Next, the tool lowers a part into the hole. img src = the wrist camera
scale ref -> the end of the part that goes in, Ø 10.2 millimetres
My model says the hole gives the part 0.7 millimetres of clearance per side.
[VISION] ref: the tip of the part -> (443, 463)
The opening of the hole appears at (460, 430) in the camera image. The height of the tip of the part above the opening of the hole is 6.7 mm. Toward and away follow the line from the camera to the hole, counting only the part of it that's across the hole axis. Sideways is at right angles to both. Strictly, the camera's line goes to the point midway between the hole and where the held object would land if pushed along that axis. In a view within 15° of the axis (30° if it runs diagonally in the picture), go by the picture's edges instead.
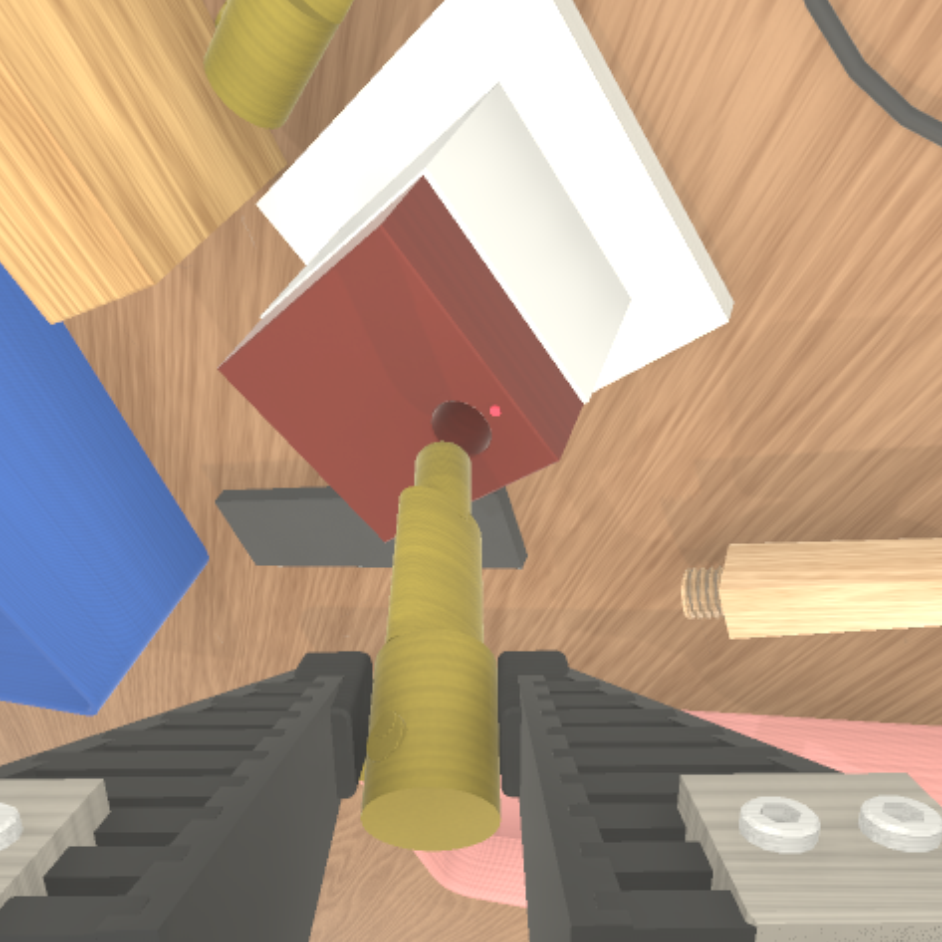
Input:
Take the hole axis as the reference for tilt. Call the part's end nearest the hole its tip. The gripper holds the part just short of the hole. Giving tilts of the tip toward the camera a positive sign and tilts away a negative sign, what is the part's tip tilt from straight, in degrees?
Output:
-9°

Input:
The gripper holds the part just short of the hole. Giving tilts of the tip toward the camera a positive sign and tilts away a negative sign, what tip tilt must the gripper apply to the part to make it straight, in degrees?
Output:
+9°

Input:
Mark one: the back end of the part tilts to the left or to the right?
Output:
right

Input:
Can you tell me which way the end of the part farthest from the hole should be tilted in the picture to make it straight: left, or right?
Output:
Left

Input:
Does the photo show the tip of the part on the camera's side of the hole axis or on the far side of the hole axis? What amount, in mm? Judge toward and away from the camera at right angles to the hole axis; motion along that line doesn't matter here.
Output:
Far side, 3 mm

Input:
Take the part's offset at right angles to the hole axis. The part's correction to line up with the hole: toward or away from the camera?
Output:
Toward

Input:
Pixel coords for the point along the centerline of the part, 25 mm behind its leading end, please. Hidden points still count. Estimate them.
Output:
(440, 560)

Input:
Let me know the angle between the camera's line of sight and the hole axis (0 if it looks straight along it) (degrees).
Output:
41°

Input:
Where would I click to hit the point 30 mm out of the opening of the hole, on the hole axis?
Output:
(400, 538)

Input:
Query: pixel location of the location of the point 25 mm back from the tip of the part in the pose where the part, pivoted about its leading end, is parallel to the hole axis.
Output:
(392, 556)

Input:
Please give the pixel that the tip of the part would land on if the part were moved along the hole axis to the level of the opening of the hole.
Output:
(455, 441)
